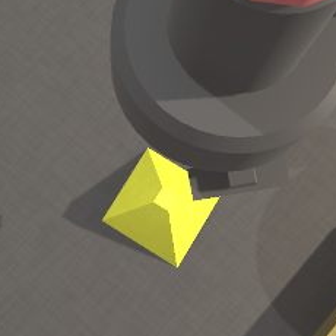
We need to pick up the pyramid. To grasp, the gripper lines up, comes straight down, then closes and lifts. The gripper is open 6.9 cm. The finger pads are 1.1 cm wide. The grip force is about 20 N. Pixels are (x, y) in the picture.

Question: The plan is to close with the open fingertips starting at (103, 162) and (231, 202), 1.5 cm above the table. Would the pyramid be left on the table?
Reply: Yes
